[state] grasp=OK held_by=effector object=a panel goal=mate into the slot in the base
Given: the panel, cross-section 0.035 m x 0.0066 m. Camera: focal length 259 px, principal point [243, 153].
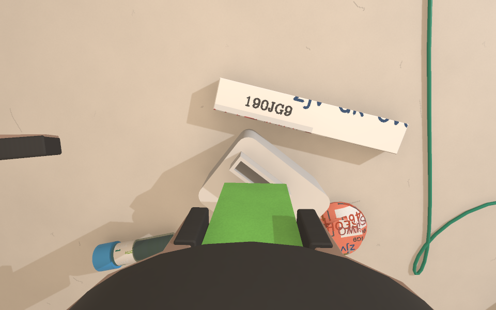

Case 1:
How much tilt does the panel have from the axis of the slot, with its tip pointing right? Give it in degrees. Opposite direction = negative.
1
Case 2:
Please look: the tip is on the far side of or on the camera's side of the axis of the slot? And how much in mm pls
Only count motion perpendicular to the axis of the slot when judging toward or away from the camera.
0 mm
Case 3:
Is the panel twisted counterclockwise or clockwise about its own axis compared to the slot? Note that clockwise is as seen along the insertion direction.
Counterclockwise
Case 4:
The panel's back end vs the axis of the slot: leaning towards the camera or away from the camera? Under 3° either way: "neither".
neither
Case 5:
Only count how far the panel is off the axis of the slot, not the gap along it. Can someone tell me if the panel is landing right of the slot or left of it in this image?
It's landing left of it.
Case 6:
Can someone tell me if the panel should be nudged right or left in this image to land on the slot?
It should be nudged right.
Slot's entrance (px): [260, 182]
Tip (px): [255, 188]
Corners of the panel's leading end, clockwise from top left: [224, 182], [286, 183], [285, 194], [224, 193]
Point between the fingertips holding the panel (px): [252, 227]
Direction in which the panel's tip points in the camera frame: [0.06, -0.25, 0.97]
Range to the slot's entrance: 15.7 cm
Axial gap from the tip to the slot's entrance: 8 mm
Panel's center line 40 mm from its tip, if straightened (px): [255, 223]
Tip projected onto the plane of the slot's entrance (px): [255, 183]
